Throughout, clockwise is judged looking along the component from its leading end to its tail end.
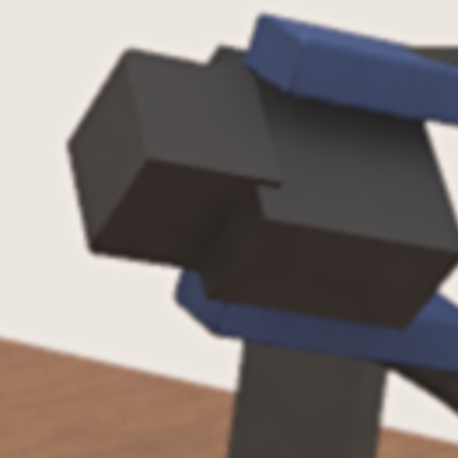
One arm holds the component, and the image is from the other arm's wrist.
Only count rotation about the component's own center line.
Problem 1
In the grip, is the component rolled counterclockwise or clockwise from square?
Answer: clockwise
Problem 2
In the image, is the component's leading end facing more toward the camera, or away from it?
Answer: toward
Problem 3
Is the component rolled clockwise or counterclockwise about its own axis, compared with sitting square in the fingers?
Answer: clockwise
